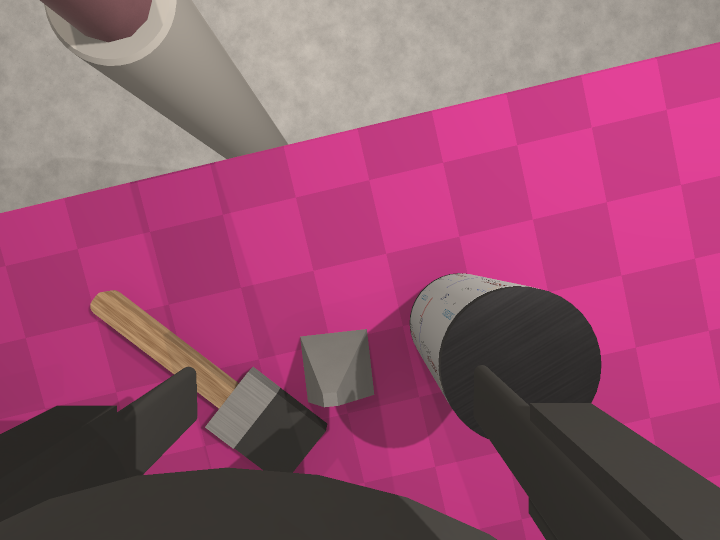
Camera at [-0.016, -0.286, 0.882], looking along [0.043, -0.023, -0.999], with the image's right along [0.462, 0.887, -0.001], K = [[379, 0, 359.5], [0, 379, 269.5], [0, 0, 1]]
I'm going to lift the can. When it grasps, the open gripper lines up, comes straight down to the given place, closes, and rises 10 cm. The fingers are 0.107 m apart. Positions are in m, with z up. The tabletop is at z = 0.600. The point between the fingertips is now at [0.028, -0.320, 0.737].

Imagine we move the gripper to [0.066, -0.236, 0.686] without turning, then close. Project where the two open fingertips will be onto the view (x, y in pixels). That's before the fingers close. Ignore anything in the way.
[415, 347] and [620, 346]

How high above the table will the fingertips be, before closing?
0.086 m

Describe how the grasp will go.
It's held firmly, and lifts cleanly.

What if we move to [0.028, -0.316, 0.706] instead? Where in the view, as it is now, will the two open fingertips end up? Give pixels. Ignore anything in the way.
[233, 365] and [461, 364]

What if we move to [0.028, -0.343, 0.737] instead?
[146, 421] and [420, 419]
